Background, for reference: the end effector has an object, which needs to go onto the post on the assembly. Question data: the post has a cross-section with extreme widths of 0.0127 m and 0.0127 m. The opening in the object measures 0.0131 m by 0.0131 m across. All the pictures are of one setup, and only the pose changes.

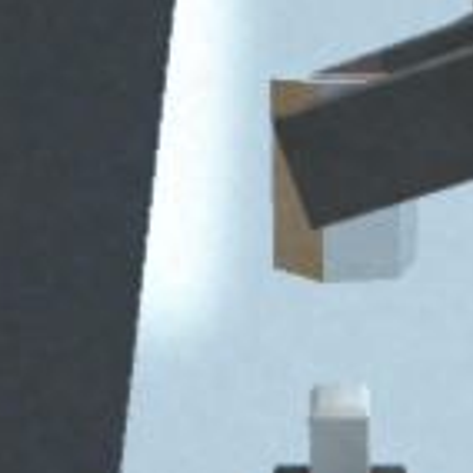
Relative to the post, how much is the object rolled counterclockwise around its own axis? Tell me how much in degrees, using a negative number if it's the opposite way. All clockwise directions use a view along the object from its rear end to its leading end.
-18
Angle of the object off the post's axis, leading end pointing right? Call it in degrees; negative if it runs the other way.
0
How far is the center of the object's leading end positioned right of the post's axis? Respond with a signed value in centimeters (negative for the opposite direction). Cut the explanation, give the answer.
0.13
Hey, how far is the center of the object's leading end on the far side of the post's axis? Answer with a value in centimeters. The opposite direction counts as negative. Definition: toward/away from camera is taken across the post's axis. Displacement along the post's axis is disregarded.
0.33
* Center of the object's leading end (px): (346, 265)
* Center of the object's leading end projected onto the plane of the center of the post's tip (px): (346, 387)
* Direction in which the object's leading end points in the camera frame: [0.00, 0.96, 0.29]

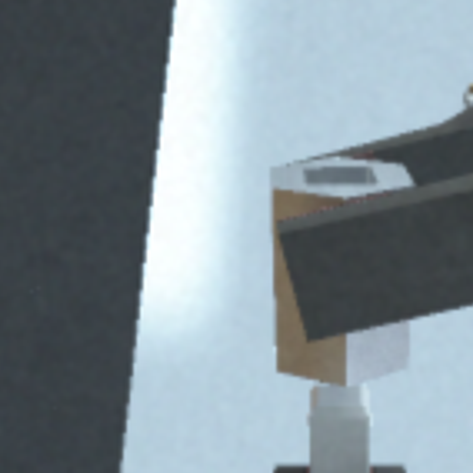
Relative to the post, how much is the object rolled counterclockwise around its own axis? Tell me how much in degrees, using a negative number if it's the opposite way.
5
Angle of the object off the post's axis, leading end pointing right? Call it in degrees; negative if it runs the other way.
0
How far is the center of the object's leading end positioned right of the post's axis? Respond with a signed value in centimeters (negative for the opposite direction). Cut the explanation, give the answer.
0.00
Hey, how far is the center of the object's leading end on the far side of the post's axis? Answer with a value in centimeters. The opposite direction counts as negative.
-0.44
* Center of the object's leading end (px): (339, 354)
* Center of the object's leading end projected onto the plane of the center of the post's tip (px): (339, 405)
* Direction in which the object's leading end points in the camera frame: [0.00, 0.92, 0.39]

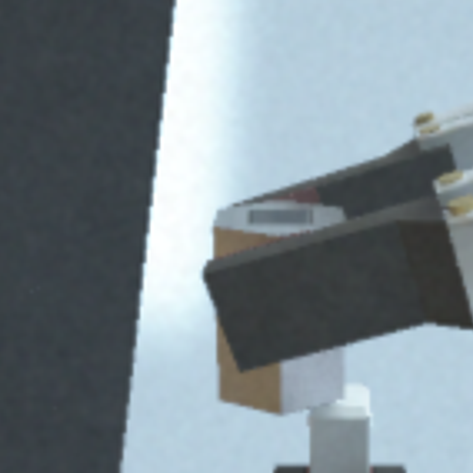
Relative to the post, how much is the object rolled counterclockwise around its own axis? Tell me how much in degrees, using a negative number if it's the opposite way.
3
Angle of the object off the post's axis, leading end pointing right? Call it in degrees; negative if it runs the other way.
-1
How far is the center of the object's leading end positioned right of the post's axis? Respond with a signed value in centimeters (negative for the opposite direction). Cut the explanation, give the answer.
-1.21
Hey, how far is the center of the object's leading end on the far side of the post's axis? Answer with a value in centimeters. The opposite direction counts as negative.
0.24
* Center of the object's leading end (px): (282, 386)
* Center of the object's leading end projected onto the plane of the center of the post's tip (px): (282, 390)
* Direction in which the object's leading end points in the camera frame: [-0.01, 0.94, 0.33]

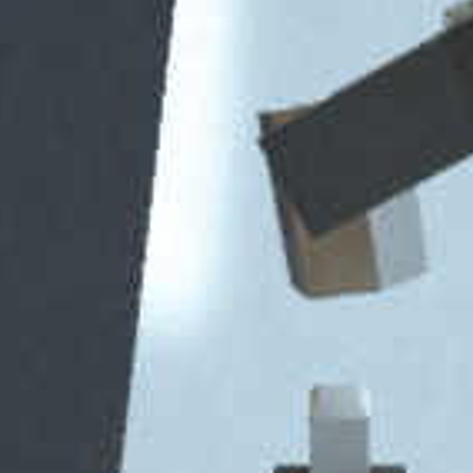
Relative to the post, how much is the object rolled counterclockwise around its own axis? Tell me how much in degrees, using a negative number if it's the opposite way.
17
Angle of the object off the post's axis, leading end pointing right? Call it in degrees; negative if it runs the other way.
10
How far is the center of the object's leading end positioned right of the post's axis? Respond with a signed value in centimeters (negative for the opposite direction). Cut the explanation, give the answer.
0.39
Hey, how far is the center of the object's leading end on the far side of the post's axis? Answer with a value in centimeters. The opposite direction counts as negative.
0.57
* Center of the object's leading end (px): (358, 279)
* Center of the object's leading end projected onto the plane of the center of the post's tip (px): (358, 382)
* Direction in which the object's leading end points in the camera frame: [0.18, 0.95, 0.25]

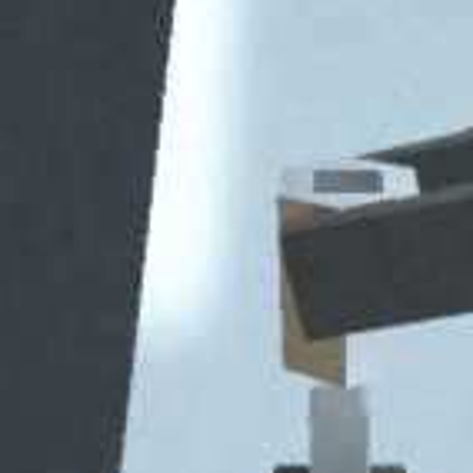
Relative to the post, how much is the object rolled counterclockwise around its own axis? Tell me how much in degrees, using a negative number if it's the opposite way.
-1
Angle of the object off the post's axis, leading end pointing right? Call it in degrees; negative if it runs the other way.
0
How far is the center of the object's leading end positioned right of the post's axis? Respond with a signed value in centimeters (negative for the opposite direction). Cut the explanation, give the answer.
0.15
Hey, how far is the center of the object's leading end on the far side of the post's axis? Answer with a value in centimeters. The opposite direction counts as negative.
0.00
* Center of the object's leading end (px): (347, 351)
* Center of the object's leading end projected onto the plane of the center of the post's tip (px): (347, 395)
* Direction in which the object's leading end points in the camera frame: [0.00, 0.89, 0.46]

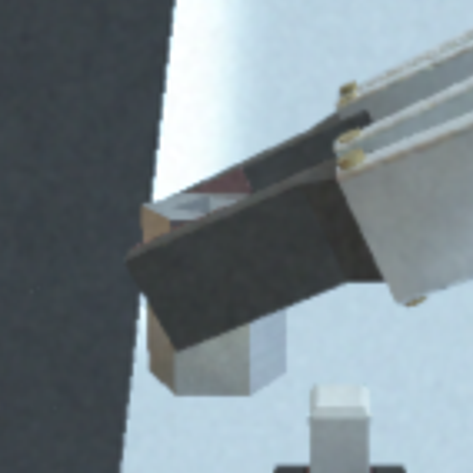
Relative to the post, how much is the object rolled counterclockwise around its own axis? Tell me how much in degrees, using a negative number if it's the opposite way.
-27
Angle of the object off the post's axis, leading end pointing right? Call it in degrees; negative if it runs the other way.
-2
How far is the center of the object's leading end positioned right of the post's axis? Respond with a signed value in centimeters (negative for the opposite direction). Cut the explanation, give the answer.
-2.57
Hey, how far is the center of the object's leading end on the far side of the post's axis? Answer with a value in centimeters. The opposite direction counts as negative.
0.83
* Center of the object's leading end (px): (217, 373)
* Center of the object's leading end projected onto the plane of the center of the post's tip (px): (218, 380)
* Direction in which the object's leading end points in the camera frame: [-0.03, 0.95, 0.32]

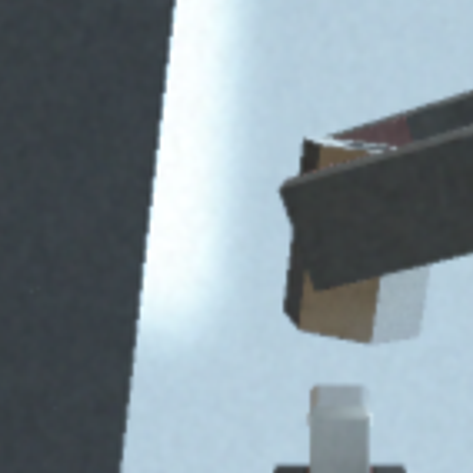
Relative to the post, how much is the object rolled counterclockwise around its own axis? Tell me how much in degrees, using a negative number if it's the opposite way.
15
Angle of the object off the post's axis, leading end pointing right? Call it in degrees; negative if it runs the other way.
-7
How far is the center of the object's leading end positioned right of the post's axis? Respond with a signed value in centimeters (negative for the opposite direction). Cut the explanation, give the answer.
0.21
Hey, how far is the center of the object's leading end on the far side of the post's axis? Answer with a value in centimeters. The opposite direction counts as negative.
0.39
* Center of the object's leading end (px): (349, 324)
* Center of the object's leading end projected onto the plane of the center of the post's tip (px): (349, 386)
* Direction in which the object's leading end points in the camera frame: [-0.13, 0.96, 0.23]
